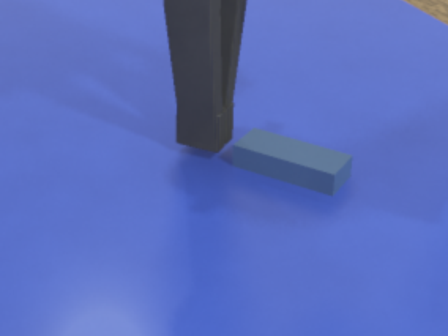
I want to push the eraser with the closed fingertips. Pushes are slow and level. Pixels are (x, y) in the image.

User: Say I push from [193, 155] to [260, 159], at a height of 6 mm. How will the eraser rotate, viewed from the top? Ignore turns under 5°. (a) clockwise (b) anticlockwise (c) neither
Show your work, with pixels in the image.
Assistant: In the image, it goes mostly right.
The center of mass is at [292, 160].
The push's line passes through the center of mass.
Pushing right, through the center of mass, slides it with almost no turn.
Answer: c
